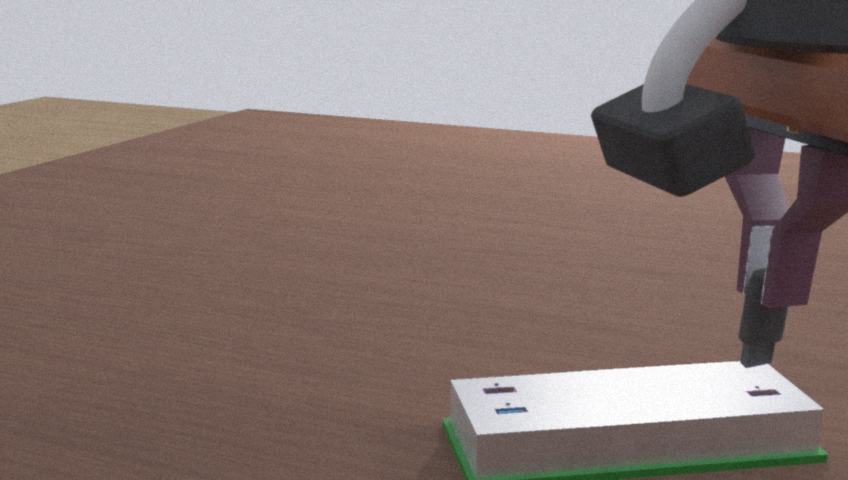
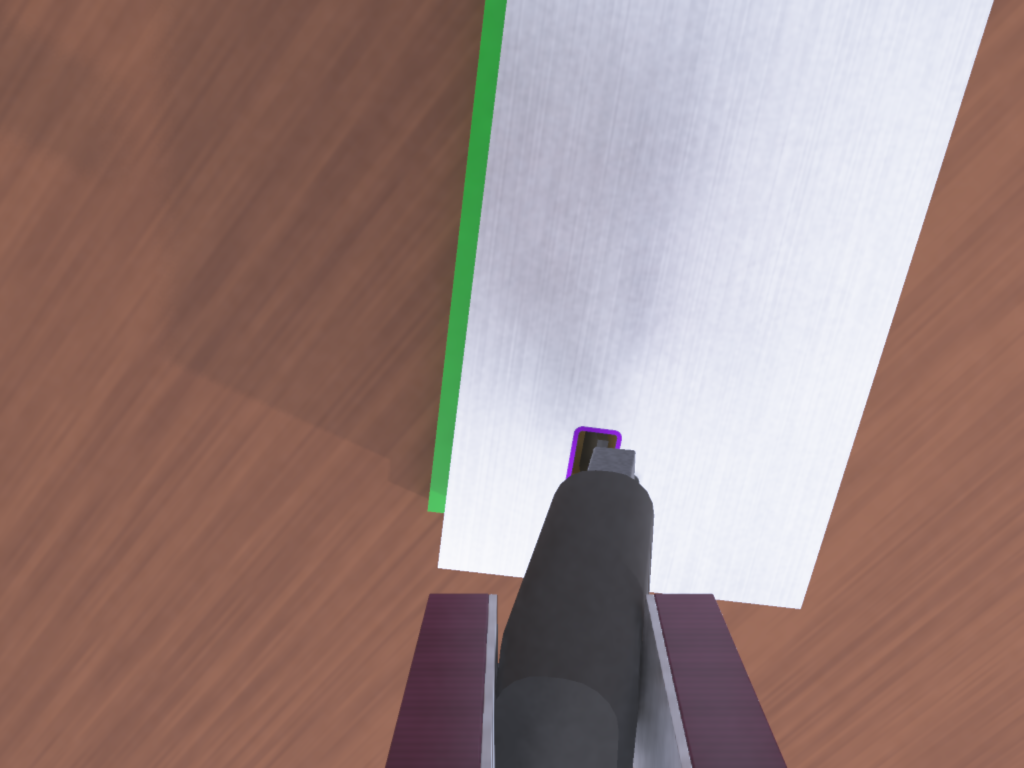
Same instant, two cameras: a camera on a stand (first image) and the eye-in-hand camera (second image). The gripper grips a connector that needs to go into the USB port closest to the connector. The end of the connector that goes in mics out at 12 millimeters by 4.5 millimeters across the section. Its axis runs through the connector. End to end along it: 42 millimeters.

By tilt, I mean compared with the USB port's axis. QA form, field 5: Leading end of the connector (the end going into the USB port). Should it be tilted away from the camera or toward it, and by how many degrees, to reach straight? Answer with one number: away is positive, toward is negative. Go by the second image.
-7°
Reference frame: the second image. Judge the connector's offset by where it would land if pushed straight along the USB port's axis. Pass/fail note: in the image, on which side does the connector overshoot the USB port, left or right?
Right
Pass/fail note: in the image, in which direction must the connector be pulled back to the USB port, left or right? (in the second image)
Left
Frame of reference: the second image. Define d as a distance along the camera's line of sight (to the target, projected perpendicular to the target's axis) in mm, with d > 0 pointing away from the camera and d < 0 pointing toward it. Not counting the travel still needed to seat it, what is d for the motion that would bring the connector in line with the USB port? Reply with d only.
3.9
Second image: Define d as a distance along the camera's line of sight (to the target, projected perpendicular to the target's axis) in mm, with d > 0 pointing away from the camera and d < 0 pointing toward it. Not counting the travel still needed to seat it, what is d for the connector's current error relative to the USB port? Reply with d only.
-3.9
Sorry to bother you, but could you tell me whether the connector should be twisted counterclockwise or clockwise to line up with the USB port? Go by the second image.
Clockwise
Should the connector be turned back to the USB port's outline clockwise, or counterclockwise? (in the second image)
clockwise
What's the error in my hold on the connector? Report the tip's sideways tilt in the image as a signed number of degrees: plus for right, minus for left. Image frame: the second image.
10°
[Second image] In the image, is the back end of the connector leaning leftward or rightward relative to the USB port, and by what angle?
Leftward, 10°
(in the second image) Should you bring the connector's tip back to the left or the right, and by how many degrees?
The left, 10°
